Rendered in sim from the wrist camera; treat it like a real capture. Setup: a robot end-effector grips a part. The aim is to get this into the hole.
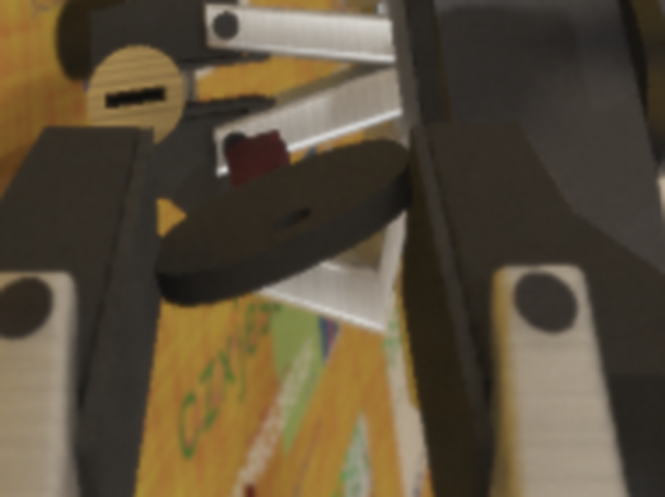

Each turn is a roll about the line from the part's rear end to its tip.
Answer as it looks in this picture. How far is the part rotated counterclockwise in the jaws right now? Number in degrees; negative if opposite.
21

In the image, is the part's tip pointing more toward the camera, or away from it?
Away
